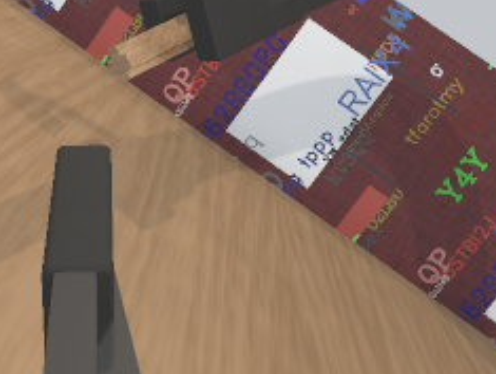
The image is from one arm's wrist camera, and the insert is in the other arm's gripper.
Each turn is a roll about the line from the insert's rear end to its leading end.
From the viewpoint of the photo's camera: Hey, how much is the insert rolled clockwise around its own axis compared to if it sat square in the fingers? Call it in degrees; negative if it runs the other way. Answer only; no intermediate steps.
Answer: -14
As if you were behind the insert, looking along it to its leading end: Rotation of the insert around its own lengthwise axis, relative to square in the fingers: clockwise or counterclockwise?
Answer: Clockwise
